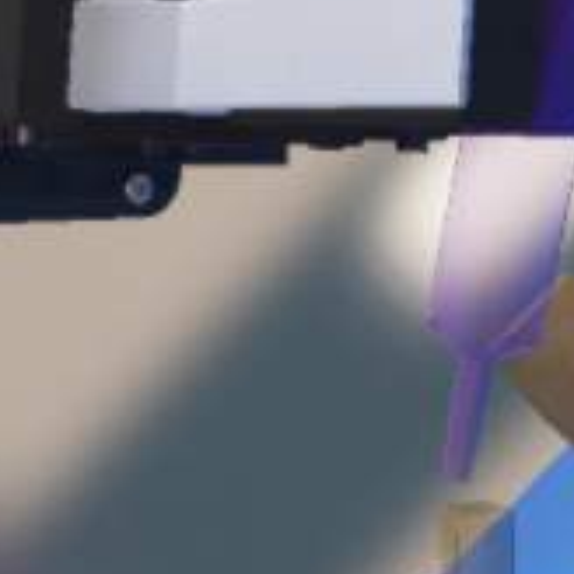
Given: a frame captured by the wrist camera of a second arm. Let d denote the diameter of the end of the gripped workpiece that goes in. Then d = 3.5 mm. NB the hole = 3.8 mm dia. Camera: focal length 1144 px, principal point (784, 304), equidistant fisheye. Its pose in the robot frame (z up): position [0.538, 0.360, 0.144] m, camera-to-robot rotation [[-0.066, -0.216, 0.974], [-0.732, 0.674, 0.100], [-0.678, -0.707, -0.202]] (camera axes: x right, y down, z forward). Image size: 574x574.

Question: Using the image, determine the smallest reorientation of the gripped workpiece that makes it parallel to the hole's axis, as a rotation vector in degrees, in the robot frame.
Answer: [-10, 4, 6]

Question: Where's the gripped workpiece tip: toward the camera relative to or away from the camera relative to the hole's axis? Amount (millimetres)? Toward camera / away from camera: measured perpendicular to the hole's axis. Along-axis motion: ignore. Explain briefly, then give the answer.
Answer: Tip at (457, 476), hole at (476, 510)
Gap along the axis ≈ 1.5 mm
Pushed straight in, it lands at (457, 491)
Its miss has a component of 19.2 px away from the camera
Scale that way ≈ 3.06 px/mm
Offset = 19.2 / 3.06 = 6.3 mm
Final answer: Away, 6.3 mm

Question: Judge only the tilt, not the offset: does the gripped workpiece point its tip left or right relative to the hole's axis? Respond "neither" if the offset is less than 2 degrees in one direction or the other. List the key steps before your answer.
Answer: Tip at (457, 476)
30 mm back along its center line: (514, 175)
If it were straight, that would be at (464, 165)
The difference has a component of 49.8 px right
At about 10.74 px/mm, that's 49.8 / 10.74 = 4.6 mm
Its rear end leans asin(4.6 / 30) = 9° that way, so its tip points left
Final answer: Left

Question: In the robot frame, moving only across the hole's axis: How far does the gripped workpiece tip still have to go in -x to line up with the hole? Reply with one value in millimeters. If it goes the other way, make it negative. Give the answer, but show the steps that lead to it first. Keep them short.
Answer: Move right ≈ 1.9 mm, along [0.20, -0.66, -0.73]
Move away from the camera ≈ -6.3 mm, along [0.98, 0.21, 0.08]
x: 1.9 × 0.2 + -6.3 × 0.98 = -5.8 mm
Final answer: 5.8

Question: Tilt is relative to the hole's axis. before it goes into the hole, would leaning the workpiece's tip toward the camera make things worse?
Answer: no

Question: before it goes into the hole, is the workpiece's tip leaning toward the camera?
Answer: no

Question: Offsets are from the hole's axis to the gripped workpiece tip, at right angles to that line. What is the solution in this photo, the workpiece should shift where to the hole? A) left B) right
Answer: B

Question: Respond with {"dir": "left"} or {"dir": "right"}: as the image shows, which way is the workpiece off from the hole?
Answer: {"dir": "left"}

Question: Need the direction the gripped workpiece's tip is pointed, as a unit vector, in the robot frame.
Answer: [0.02, 0.84, -0.54]

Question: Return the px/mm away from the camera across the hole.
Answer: 3.2

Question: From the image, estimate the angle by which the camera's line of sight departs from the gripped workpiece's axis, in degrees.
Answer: 66 degrees

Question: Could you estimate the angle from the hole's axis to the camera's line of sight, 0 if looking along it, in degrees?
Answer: 73 degrees
